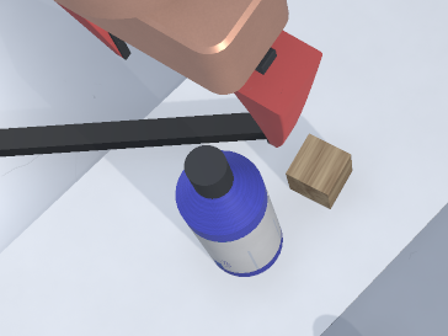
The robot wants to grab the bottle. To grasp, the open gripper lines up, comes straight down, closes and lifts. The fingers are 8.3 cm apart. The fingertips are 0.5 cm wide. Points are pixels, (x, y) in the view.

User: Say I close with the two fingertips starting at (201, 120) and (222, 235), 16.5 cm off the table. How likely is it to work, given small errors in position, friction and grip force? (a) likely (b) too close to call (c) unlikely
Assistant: a
